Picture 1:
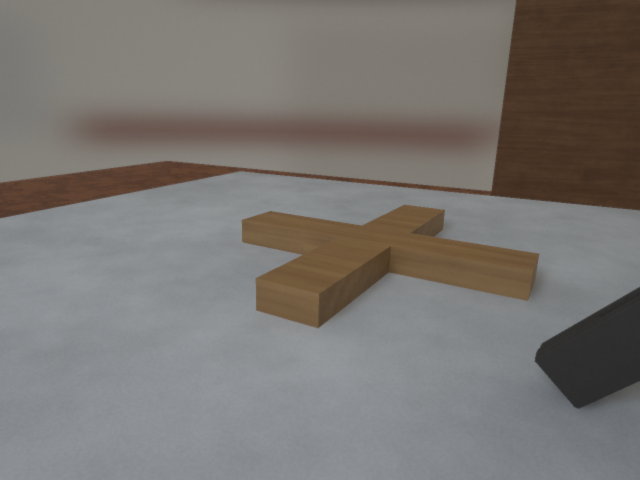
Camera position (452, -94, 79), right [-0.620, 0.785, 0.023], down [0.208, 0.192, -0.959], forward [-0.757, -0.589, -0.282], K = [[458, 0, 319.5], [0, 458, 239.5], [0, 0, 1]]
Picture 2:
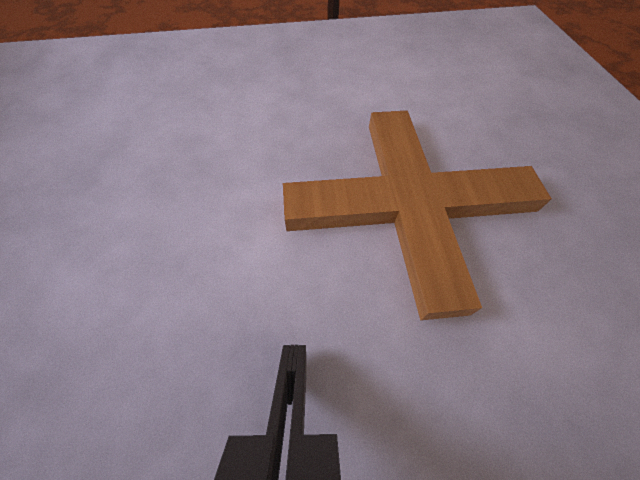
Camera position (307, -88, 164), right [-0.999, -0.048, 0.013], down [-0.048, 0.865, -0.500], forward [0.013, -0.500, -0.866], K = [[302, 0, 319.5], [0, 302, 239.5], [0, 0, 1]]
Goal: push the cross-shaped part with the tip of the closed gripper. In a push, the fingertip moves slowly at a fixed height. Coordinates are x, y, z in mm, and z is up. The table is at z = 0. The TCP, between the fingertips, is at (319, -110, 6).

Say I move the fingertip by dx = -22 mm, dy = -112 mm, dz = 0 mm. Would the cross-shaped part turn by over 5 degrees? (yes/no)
yes
